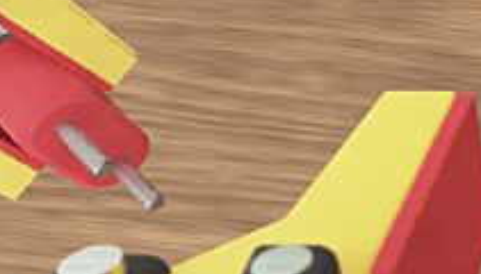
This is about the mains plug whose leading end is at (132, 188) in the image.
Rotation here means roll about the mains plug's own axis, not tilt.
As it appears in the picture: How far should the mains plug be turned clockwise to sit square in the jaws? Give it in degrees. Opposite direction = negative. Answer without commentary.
-8
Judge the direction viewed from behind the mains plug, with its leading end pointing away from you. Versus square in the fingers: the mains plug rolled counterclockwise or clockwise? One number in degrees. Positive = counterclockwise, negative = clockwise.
+8
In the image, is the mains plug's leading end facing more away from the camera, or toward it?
Toward
